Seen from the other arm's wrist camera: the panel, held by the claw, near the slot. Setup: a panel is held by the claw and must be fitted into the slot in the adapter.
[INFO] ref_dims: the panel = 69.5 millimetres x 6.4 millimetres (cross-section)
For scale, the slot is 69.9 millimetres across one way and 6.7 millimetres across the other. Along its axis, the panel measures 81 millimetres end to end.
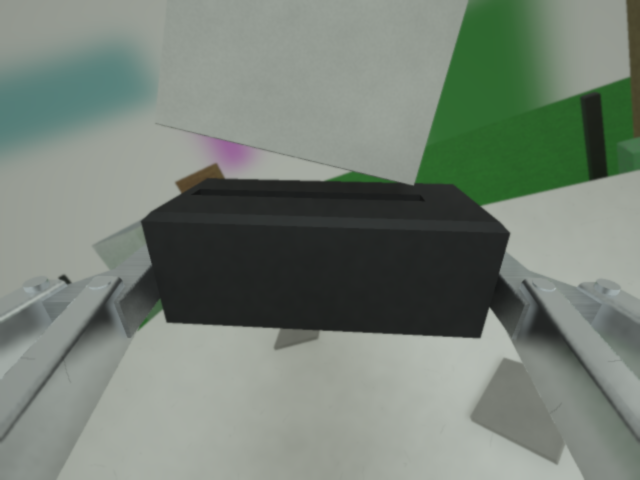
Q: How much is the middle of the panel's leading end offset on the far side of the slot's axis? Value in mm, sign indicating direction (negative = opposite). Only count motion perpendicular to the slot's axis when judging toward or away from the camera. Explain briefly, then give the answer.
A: Leading end at [296, 157], slot at [306, 194]
Gap along the axis ≈ 12.0 mm
Pushed straight in, it lands at [297, 199]
Its miss has a component of 5.0 px closer to the camera
Scale that way ≈ 0.98 px/mm
Offset = 5.0 / 0.98 = 5.1 mm
Final answer: -5.1
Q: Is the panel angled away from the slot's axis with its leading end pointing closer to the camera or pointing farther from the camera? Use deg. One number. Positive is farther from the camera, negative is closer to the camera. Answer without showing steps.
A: -11
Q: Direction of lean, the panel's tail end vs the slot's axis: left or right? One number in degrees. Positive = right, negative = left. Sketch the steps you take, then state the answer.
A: Leading end at [296, 157]
30 mm back along its center line: [320, 38]
If it were straight, that would be at [292, 27]
The difference has a component of 28.4 px right
At about 4.12 px/mm, that's 28.4 / 4.12 = 6.9 mm
Its tail end leans asin(6.9 / 30) = 13° that way, so its leading end points left
Final answer: 13
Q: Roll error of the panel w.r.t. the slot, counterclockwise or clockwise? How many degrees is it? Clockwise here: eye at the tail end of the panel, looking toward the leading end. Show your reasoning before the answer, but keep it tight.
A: Across its leading end, its midline runs from [158, 124] to [408, 184]
Matched to the slot, that would run from [171, 128] to [419, 187]
So it's rolled about 14° counterclockwise
Final answer: Counterclockwise, 14 degrees
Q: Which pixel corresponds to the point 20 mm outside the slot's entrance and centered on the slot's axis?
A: [306, 125]
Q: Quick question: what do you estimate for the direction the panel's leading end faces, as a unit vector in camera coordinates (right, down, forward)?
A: [-0.23, 0.95, 0.22]
